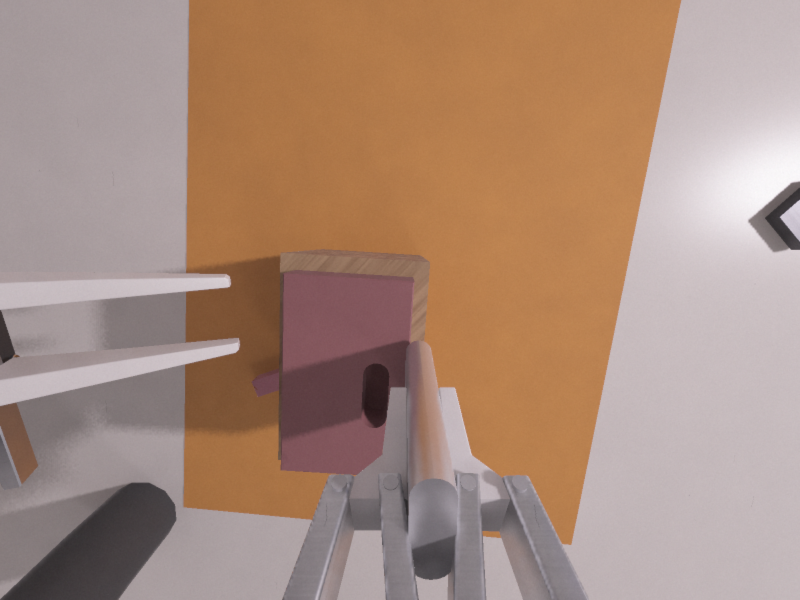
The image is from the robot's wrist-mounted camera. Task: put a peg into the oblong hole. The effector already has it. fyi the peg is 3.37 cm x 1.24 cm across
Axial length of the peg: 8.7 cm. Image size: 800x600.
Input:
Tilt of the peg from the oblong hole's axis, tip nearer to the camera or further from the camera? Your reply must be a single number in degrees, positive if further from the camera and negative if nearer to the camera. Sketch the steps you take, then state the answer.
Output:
If it were straight, the peg would be seen about 20° from end-on
It's seen about 28° from end-on
Its rear end leans 28 - 20 = 8° further from the camera, so its tip points nearer to the camera
So: -8
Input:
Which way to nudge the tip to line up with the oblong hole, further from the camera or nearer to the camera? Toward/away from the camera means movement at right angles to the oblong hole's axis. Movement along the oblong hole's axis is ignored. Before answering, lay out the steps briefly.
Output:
Tip at (418, 372), oblong hole at (375, 396)
Gap along the axis ≈ 2.3 mm
Pushed straight in, it lands at (418, 370)
Its miss has a component of 27.2 px nearer to the camera
Scale that way ≈ 1.9 px/mm
Offset = 27.2 / 1.9 = 14.3 mm
So: further
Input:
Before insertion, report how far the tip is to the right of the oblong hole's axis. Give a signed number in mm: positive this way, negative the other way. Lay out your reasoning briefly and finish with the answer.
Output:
Tip at (418, 372), oblong hole at (375, 396)
Gap along the axis ≈ 2.3 mm
Pushed straight in, it lands at (418, 370)
Its miss has a component of 42.0 px to the right
Scale that way ≈ 2.0 px/mm
Offset = 42.0 / 2.0 = 21.0 mm
So: 21.0
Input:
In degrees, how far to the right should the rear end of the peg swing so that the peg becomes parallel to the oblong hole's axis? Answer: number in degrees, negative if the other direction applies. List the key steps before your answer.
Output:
Tip at (418, 372)
50 mm back along its center line: (424, 438)
If it were straight, that would be at (424, 422)
The difference has a component of 0.7 px to the right
At about 2.8 px/mm, that's 0.7 / 2.8 = 0.2 mm
Its rear end leans asin(0.2 / 50) = 0° that way
So: 0
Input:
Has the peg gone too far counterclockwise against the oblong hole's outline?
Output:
Yes
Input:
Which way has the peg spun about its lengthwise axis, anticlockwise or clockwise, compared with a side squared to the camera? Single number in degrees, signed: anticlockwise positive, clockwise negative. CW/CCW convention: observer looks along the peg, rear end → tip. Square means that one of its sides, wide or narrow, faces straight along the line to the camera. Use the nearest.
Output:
-5
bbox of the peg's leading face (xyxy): [405, 340, 431, 402]
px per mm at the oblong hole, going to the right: 2.0
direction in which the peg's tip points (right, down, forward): [0.01, -0.28, 0.96]
